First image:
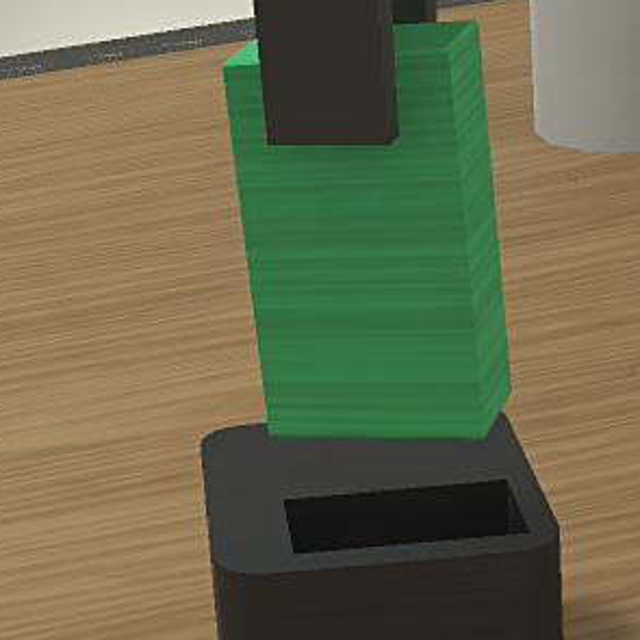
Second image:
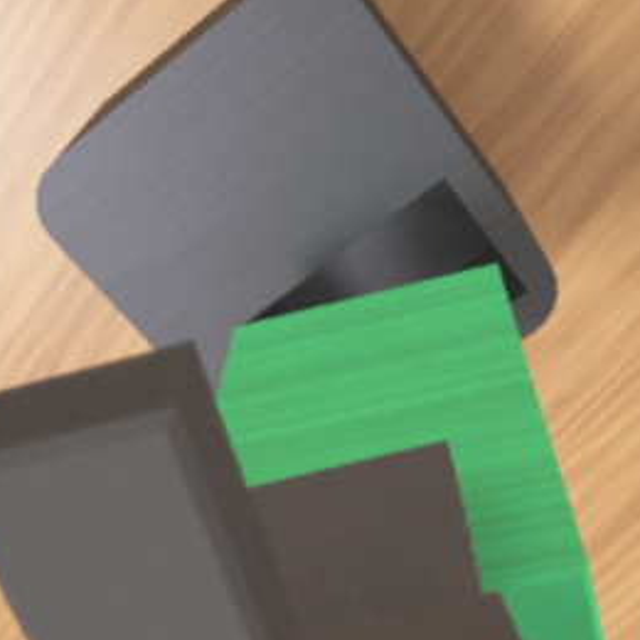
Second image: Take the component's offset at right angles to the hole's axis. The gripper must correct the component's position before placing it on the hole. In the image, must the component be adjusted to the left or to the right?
To the right

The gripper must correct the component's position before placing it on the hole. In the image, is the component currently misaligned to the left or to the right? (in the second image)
To the left

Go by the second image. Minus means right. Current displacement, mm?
1.3 mm

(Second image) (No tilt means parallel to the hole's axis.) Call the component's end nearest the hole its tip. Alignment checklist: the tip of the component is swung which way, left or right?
right

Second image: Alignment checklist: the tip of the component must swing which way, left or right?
left

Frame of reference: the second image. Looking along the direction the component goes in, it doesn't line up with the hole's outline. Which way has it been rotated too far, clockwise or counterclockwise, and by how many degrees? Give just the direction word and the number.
clockwise 22.0

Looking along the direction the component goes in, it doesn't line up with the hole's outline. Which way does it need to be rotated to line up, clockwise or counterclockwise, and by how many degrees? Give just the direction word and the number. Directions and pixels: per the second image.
counterclockwise 22.0

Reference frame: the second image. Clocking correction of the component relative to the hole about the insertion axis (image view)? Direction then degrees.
CCW 22.0 deg
